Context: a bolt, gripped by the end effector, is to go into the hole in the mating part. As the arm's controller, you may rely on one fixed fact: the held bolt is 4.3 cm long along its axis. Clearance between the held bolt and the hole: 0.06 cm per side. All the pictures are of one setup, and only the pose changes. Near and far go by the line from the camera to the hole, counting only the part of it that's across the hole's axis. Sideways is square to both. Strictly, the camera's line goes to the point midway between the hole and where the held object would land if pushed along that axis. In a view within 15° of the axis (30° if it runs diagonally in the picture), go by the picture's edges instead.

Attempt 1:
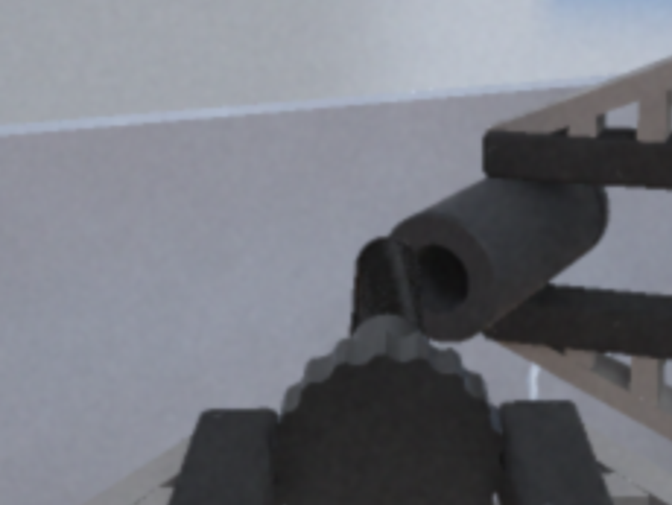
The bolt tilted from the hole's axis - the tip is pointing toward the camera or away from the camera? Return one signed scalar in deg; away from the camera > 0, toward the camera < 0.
26

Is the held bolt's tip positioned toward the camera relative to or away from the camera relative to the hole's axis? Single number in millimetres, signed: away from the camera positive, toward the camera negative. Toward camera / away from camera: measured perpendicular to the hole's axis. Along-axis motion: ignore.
-2.2
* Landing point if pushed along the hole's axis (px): (434,238)
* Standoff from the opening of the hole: 9.6 mm

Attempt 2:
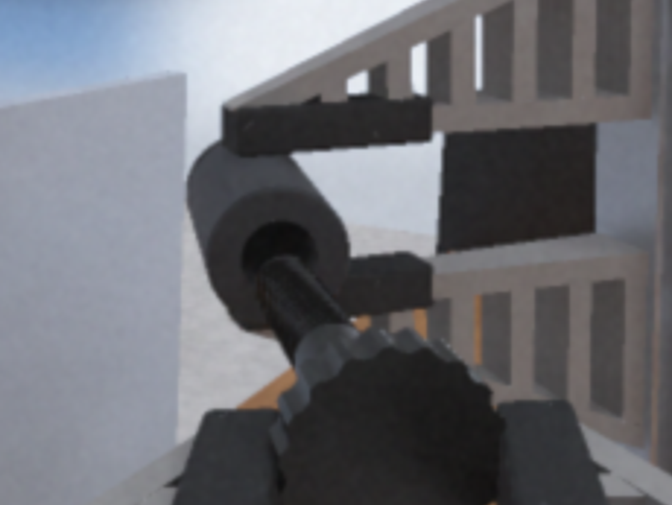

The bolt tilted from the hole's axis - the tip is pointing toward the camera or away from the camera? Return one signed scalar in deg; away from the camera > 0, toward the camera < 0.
1

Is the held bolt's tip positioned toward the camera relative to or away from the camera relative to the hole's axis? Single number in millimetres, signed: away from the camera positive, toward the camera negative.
1.9
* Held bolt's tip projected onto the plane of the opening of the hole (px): (281,278)
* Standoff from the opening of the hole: 2.3 mm

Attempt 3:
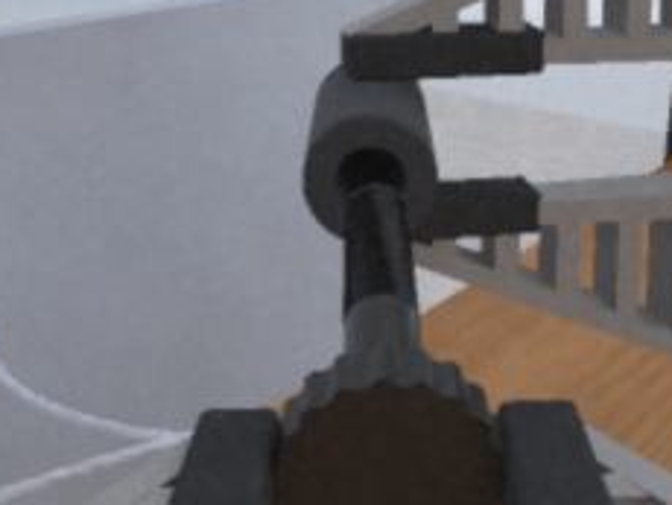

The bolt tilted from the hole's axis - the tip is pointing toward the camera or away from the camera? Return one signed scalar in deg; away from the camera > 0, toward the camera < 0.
-5

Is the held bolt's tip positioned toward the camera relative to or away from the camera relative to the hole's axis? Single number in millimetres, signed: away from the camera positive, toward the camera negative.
-0.1
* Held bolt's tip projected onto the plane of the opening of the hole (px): (375,181)
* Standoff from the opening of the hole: 10.4 mm

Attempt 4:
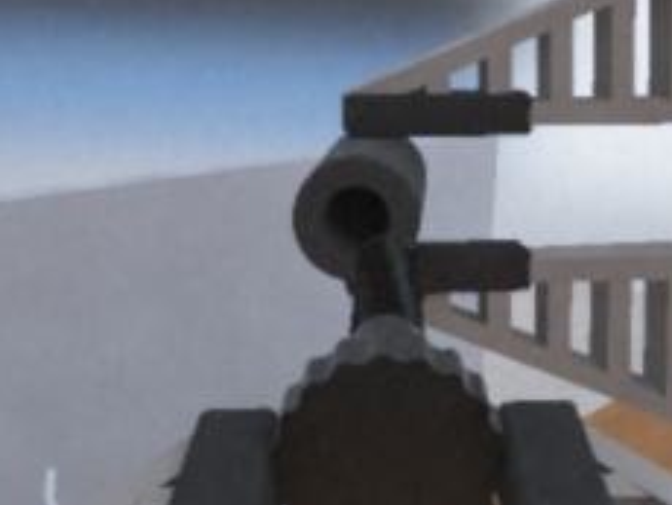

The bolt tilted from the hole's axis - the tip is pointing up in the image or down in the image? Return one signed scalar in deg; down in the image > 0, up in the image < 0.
-4

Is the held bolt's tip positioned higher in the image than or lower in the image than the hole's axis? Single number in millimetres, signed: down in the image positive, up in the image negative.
1.4
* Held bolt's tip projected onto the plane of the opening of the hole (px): (394,232)

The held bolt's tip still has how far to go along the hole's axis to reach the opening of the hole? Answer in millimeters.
Unclear when looking along the axis: probably 9 to 24 mm. A look from the side would settle it.

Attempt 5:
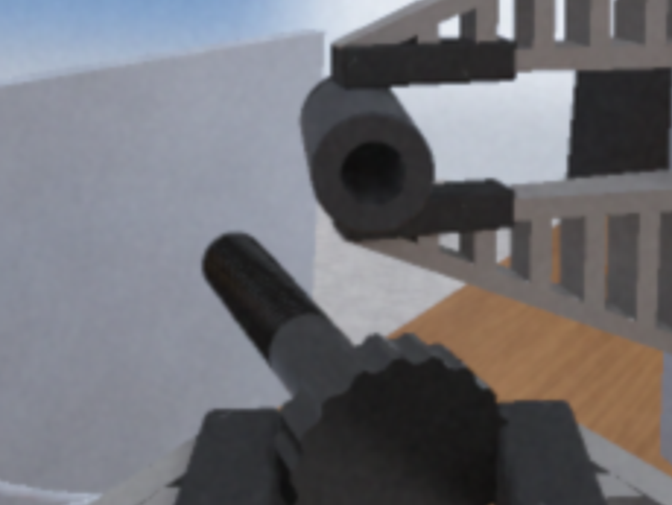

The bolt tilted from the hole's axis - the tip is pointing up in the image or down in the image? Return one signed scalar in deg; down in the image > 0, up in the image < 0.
-1

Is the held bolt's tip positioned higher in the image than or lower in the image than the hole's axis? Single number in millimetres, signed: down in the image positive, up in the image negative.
2.6
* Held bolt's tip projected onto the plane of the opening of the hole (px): (235,201)

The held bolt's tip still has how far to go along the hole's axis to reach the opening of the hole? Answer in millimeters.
Unclear when looking along the axis: probably 15 to 30 mm. A look from the side would settle it.

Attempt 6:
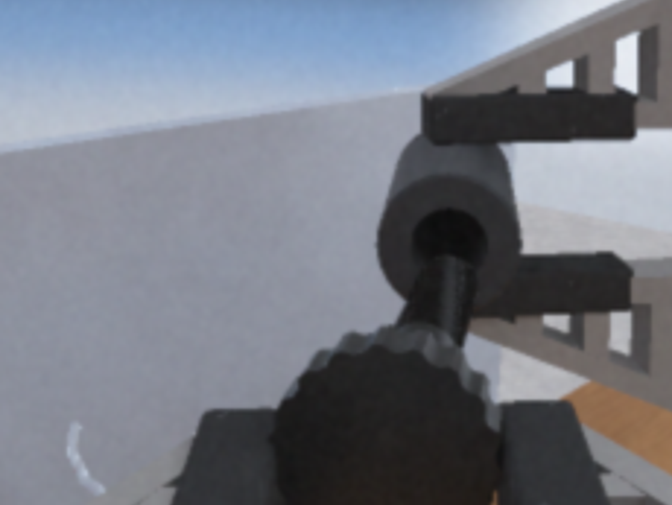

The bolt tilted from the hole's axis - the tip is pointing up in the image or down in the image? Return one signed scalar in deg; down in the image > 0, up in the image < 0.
2

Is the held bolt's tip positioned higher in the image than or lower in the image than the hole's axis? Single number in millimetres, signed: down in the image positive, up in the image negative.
3.7
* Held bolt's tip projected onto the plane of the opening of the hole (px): (447,284)

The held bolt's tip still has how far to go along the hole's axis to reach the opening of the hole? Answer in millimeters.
Unclear when looking along the axis: probably 0 to 7 mm. A look from the side would settle it.
